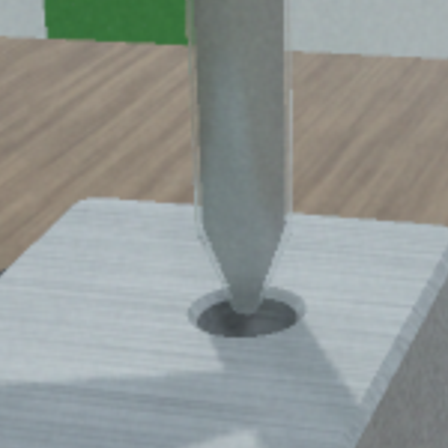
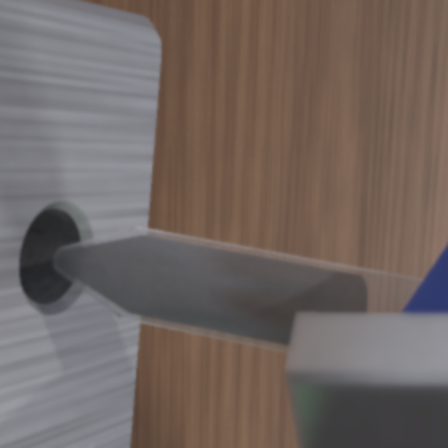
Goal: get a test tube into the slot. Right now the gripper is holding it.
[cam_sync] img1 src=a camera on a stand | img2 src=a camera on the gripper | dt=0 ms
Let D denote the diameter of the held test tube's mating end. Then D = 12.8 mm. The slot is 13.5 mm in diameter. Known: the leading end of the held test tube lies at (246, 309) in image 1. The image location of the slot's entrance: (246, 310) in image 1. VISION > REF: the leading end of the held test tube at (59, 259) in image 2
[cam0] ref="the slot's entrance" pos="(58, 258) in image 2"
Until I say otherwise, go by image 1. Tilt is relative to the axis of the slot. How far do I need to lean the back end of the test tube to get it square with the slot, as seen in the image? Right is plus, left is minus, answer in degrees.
-2°

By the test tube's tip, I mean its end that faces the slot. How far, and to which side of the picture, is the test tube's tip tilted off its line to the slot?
2° to the left

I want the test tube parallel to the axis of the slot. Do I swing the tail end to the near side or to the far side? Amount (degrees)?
0°
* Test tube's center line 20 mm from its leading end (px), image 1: (242, 167)
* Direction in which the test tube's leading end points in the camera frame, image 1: [0.00, 0.87, 0.50]
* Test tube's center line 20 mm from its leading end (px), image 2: (190, 284)
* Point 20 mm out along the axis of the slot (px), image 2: (186, 287)
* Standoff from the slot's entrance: 0.2 mm
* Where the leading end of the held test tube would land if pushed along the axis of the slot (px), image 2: (58, 258)
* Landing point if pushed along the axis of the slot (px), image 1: (246, 310)
